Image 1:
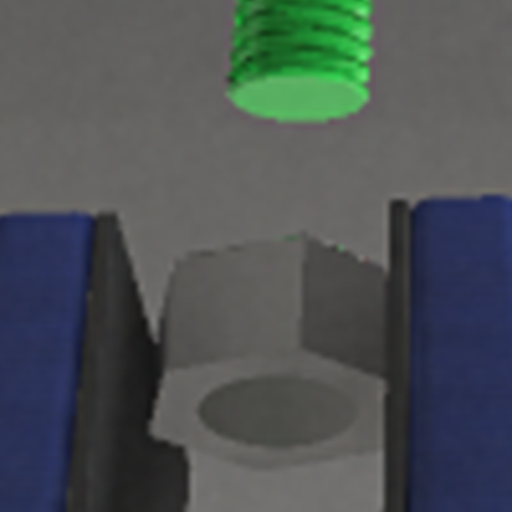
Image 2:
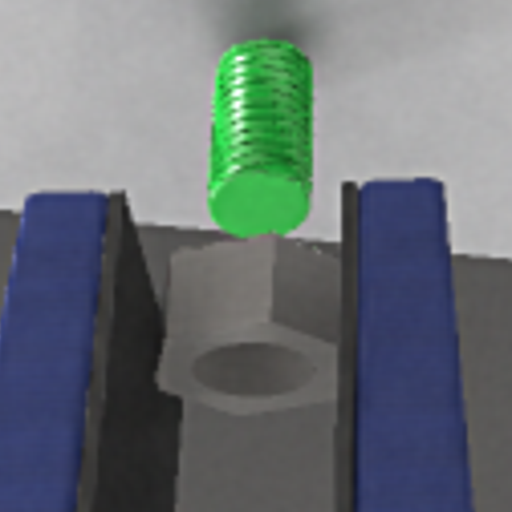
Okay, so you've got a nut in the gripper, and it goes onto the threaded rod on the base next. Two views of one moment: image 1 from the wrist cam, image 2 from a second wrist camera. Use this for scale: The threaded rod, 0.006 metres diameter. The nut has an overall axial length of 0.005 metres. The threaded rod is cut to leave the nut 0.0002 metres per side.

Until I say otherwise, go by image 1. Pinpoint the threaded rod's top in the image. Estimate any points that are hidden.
(297, 99)
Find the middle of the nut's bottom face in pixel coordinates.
(284, 295)
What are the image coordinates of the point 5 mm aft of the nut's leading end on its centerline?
(278, 410)
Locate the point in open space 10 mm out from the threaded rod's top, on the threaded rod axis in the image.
(283, 340)
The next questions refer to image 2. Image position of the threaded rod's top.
(259, 207)
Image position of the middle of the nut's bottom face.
(258, 279)
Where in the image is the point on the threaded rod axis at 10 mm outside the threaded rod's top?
(253, 352)
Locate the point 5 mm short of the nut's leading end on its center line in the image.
(254, 368)
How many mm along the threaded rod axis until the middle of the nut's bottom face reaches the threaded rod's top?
7.5 mm
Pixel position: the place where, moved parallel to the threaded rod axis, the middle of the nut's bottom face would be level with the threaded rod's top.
(262, 173)
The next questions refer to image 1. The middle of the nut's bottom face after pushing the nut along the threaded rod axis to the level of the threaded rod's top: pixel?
(294, 120)
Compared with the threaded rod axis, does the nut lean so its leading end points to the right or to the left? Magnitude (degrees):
Left, 0.5°
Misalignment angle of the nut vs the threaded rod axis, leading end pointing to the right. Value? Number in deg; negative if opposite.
-0.5
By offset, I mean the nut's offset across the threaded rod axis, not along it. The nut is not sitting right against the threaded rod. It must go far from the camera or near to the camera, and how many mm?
Near to the camera, by 2.8 mm.
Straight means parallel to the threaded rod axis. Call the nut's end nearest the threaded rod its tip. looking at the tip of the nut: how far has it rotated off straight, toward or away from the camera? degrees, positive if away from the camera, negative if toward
+12.6°
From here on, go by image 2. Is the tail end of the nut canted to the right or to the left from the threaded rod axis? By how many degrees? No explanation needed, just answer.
Left, 0.6°
